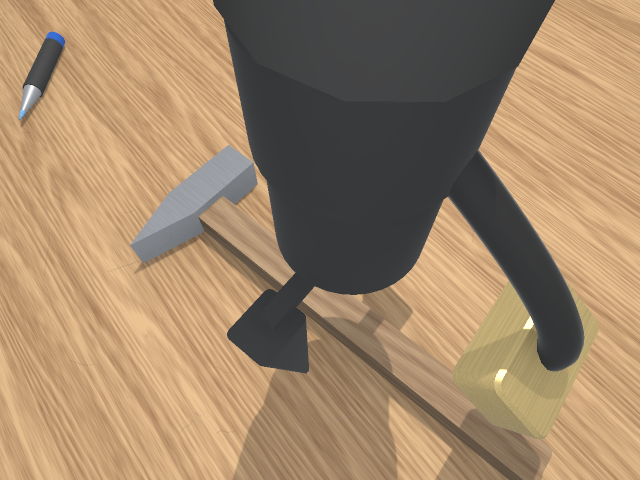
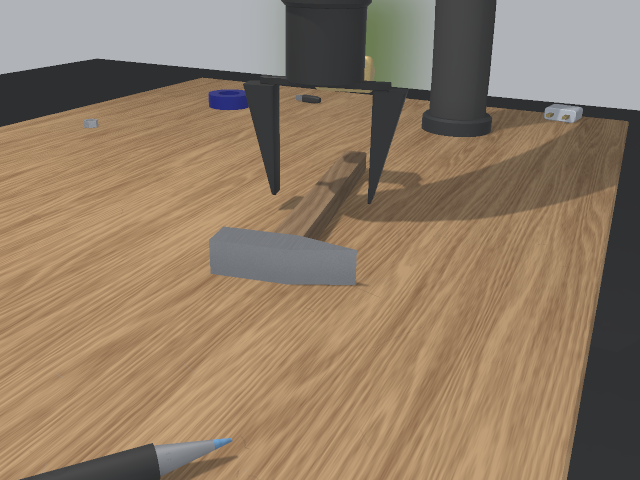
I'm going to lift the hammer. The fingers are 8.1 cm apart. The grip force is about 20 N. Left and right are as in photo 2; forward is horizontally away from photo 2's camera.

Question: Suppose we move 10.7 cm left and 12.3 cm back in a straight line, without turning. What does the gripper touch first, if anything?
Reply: The hammer
